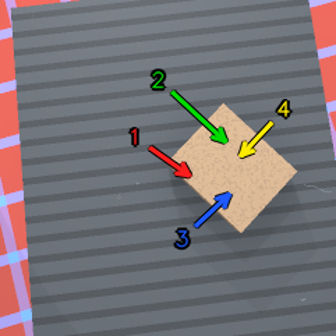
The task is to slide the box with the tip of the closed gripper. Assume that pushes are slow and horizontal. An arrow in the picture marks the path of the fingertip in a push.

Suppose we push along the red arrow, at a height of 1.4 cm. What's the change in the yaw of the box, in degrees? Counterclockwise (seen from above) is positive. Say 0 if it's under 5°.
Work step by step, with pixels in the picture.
The push goes from (150, 148) to (188, 175).
In the picture, it goes mostly right.
The center of mass is at (230, 168).
The push's line passes below the center of mass.
Pushing right, below the center of mass, turns it counterclockwise.
Answer: 14
